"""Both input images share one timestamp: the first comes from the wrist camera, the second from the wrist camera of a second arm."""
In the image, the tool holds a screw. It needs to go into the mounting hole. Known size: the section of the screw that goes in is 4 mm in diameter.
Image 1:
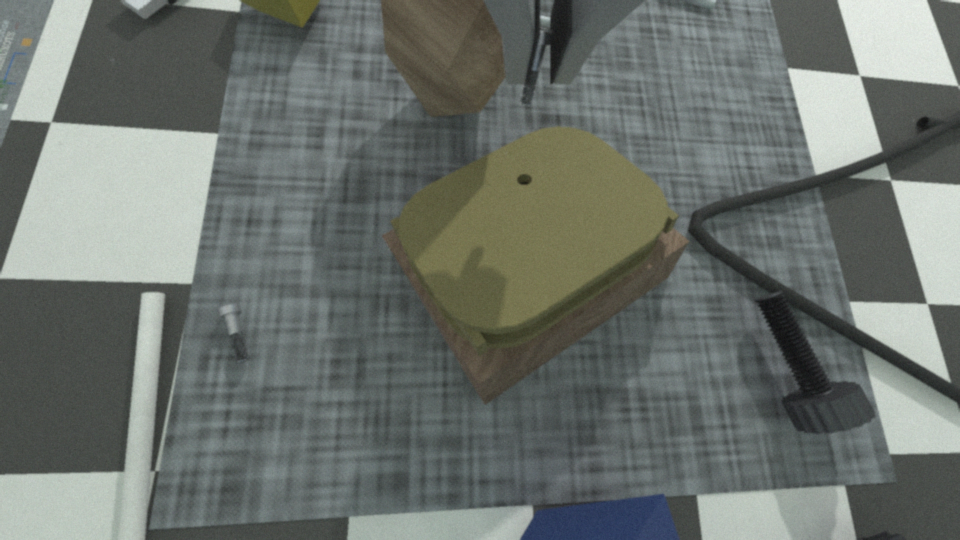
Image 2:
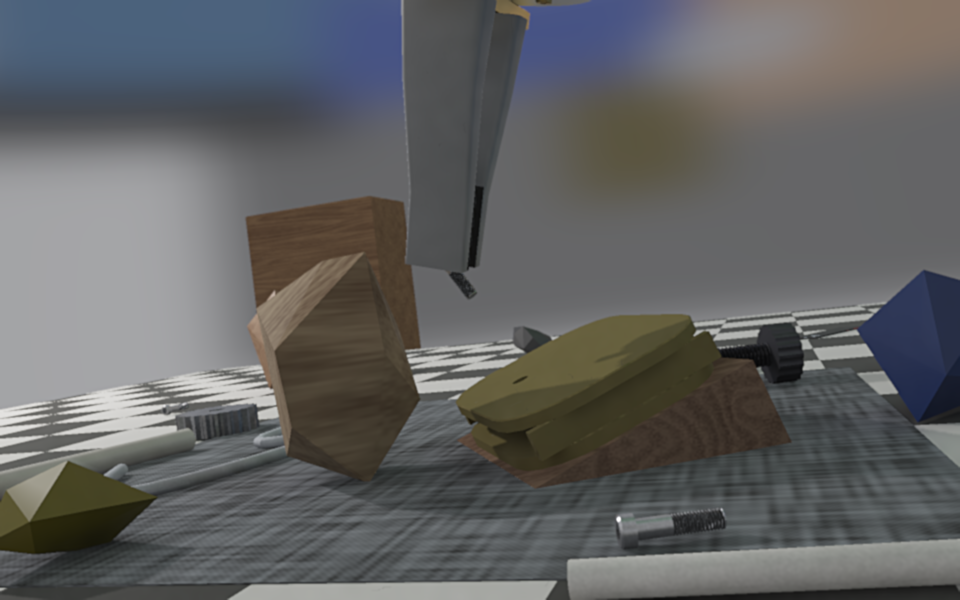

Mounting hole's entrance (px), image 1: (524, 179)
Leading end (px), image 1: (525, 103)
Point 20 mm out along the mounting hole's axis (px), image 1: (525, 134)
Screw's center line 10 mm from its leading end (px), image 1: (533, 67)
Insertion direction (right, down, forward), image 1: [0.07, 0.54, 0.84]
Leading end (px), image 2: (472, 295)
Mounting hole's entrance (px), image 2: (520, 379)
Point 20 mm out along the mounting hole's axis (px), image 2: (491, 322)
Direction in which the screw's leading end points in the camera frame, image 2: [0.59, 0.77, -0.24]
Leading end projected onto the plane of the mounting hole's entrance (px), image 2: (515, 381)
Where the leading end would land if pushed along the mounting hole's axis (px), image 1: (524, 175)

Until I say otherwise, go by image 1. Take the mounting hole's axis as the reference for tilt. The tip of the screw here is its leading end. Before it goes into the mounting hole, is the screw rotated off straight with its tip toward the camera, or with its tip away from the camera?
It's rotated with its tip toward the camera.

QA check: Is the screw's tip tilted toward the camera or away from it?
The tip is tilted 18.1° toward the camera.

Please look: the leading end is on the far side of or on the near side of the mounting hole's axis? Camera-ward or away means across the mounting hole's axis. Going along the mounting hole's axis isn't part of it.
Far side

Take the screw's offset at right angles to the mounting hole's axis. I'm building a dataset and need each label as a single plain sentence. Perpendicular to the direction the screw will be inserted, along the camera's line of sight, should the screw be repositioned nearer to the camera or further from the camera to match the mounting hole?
It should be repositioned nearer to the camera.

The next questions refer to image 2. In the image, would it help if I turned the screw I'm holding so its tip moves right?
No

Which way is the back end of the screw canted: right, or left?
It's canted left.

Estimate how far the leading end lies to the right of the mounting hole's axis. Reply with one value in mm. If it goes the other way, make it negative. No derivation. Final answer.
-2

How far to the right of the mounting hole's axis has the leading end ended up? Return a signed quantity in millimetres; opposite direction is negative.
-2
